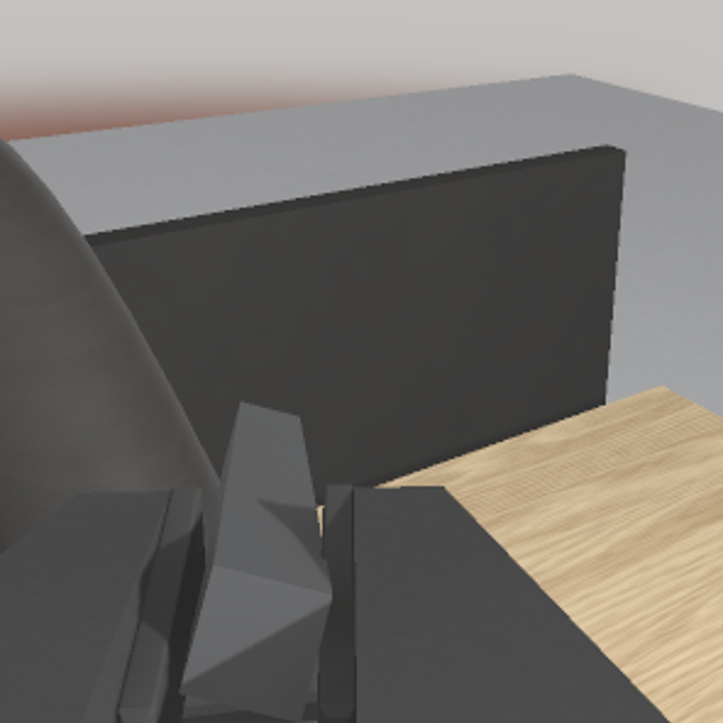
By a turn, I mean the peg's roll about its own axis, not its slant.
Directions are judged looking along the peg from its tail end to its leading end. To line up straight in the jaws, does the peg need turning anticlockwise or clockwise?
anticlockwise
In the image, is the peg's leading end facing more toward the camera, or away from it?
away
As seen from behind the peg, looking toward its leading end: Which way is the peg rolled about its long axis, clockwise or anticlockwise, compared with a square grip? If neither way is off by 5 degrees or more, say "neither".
clockwise
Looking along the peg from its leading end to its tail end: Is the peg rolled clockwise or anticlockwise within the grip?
anticlockwise
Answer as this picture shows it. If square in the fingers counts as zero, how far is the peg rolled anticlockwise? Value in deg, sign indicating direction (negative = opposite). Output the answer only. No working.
-16
